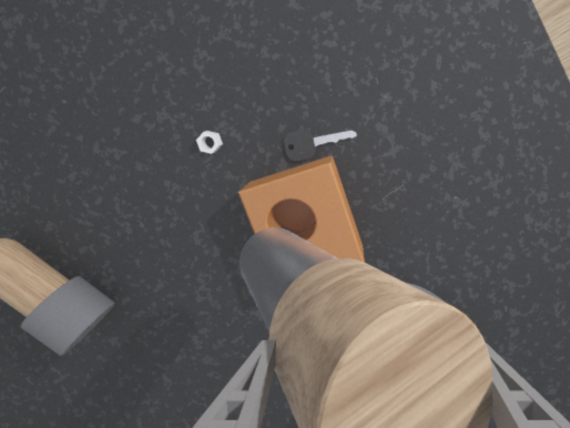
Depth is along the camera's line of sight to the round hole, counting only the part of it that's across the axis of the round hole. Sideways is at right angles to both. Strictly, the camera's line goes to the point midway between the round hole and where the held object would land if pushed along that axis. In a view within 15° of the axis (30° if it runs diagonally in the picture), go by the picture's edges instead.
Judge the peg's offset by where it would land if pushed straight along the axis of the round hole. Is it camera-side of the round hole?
Yes.
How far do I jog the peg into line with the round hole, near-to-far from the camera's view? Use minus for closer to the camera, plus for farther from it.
+1.3 mm
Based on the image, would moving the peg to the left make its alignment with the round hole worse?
Yes
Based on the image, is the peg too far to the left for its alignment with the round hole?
Yes
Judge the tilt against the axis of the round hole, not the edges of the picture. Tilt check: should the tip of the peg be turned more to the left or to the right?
right
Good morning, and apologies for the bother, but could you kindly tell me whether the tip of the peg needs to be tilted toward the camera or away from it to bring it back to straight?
Toward
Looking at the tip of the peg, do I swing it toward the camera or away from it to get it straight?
Toward
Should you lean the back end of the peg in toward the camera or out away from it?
away
